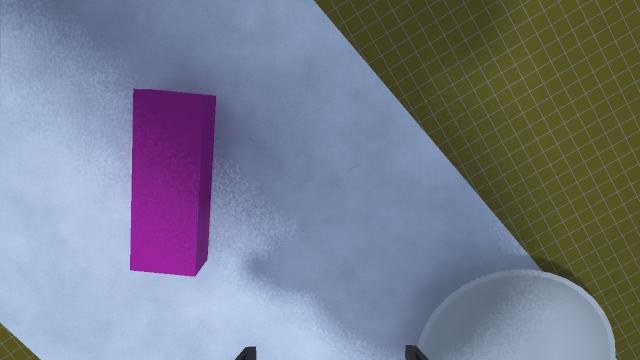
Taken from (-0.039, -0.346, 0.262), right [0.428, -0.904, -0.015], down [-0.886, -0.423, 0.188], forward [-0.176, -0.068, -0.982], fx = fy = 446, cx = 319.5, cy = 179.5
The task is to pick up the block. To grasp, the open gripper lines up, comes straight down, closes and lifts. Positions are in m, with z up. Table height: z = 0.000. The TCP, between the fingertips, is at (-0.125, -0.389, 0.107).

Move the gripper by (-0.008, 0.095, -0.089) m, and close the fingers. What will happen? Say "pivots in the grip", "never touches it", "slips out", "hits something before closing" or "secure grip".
secure grip

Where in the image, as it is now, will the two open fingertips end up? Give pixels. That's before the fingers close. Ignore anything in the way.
(122, 209) and (222, 208)

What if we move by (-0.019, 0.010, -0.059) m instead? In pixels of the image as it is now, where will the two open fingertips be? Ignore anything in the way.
(242, 309) and (352, 308)

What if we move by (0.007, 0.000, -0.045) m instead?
(276, 287) and (395, 286)

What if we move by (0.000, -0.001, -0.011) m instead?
(262, 338) and (402, 336)
